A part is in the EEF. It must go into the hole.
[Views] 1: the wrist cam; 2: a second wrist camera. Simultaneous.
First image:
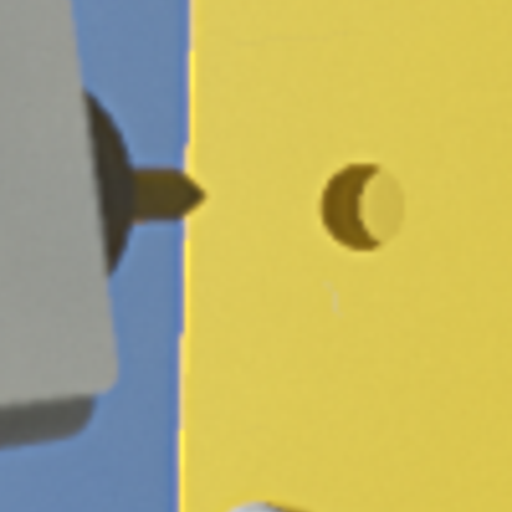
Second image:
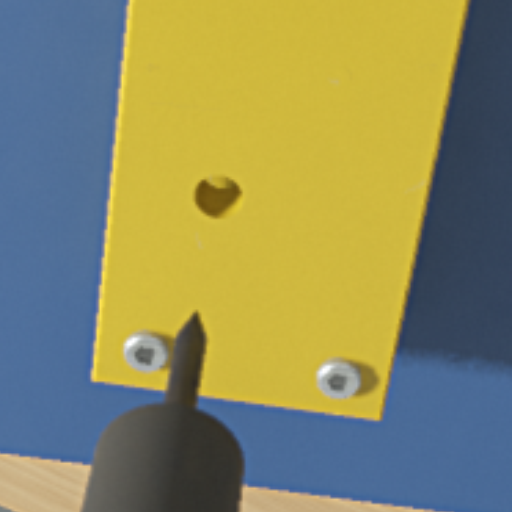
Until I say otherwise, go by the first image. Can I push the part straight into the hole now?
Yes. It's lined up and straight, so slide it straight in.
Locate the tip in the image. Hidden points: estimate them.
(204, 194)
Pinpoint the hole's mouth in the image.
(362, 207)
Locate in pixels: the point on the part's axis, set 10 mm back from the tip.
(120, 195)
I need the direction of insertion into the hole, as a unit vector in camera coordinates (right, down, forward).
[0.57, 0.00, 0.82]
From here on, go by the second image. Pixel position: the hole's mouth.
(218, 197)
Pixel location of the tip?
(196, 312)
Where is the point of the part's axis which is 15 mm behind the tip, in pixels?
(178, 415)
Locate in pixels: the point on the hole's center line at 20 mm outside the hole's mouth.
(198, 306)
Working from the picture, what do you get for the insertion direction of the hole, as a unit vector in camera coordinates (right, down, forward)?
[0.00, -0.50, 0.87]
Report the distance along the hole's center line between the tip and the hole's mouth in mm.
21.9 mm
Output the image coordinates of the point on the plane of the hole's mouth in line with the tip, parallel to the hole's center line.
(218, 191)
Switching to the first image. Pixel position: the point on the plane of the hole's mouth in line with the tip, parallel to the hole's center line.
(361, 194)
